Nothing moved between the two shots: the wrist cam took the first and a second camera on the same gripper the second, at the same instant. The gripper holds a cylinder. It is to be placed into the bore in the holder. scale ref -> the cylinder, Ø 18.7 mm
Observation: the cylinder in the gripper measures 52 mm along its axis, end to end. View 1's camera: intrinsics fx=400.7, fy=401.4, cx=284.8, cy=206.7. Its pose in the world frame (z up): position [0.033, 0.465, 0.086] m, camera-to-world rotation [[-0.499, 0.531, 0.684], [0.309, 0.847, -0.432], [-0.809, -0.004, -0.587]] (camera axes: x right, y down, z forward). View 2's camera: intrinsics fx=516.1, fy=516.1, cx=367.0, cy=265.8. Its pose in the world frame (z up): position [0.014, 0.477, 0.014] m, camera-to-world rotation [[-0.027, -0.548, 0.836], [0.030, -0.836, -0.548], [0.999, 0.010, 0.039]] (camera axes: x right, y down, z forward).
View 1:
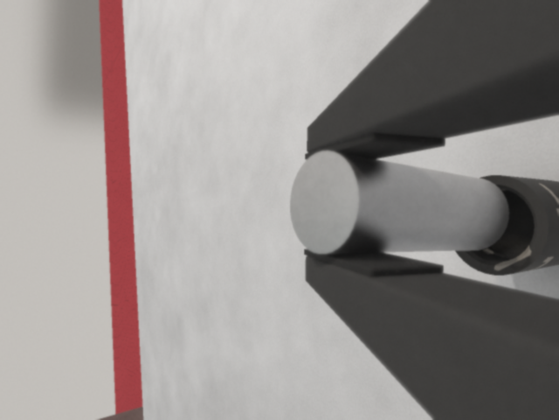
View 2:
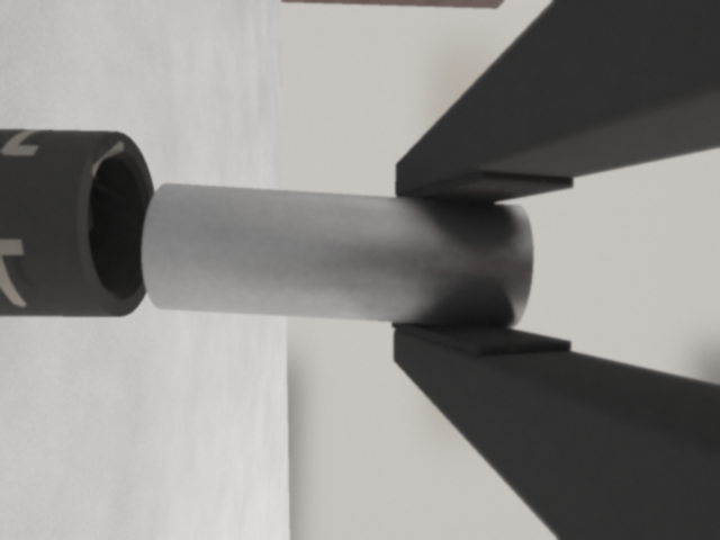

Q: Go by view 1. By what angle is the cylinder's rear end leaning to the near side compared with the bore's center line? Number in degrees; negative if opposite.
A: 0.5
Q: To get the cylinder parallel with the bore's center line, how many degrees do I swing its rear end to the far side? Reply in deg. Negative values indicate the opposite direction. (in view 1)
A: 0.5
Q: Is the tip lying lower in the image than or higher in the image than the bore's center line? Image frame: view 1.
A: Higher
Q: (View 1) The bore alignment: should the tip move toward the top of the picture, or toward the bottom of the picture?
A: Down
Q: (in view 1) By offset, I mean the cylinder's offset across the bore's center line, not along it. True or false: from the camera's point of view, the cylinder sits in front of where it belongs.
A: False
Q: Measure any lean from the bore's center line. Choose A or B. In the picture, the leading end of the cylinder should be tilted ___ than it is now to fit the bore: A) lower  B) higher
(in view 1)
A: B
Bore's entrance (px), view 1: [492, 225]
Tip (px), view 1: [471, 213]
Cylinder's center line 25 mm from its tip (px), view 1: [411, 209]
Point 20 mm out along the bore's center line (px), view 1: [448, 227]
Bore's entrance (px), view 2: [124, 225]
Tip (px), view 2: [167, 246]
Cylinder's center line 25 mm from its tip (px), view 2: [336, 256]
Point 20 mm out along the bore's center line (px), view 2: [266, 227]
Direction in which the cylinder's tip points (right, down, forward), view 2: [-1.00, -0.06, -0.03]
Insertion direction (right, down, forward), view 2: [-1.00, -0.01, -0.04]
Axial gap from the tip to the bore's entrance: 4.9 mm
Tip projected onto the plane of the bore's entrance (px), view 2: [133, 246]
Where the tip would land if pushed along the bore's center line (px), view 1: [481, 213]
